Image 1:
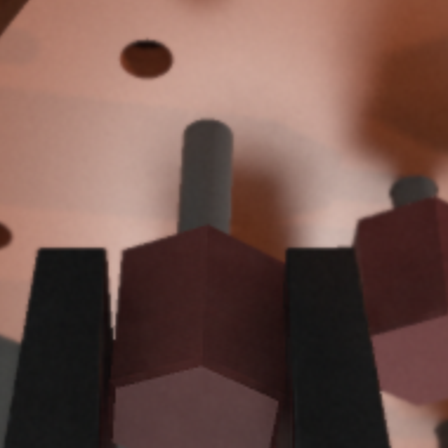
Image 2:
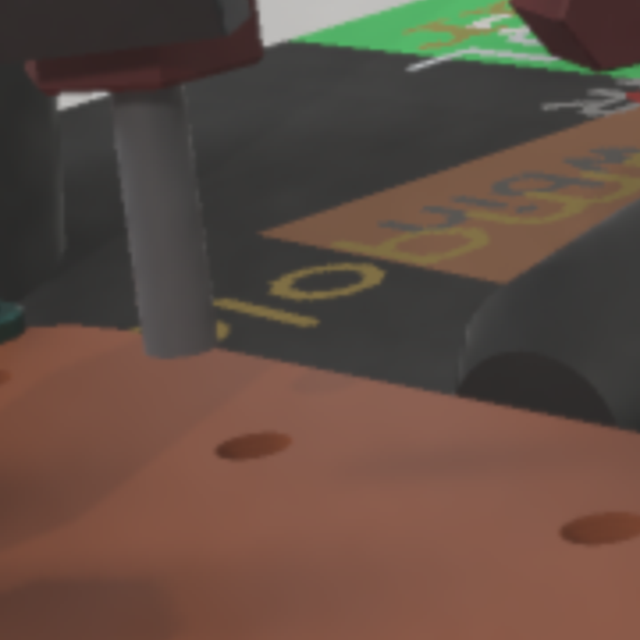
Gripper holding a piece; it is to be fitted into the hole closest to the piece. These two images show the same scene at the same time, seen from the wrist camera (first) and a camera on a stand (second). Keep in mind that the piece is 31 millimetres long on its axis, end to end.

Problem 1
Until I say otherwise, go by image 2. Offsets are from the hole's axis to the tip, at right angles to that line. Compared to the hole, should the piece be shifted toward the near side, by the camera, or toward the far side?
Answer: Toward the far side, 4.8 mm.

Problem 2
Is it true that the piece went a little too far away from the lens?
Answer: No

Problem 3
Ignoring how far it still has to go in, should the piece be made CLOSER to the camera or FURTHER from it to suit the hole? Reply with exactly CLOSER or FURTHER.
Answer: FURTHER

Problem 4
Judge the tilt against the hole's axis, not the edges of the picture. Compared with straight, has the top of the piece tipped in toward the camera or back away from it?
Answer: It has tipped 2 degrees back away from the camera.

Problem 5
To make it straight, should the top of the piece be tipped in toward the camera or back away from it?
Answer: It should be tipped 2 degrees in toward the camera.

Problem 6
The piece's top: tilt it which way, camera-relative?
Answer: Toward the camera.

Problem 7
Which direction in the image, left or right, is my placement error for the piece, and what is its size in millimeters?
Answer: Left, 3.3 mm

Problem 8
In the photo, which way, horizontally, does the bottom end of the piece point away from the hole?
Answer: Left

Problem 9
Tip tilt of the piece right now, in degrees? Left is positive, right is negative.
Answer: +2°
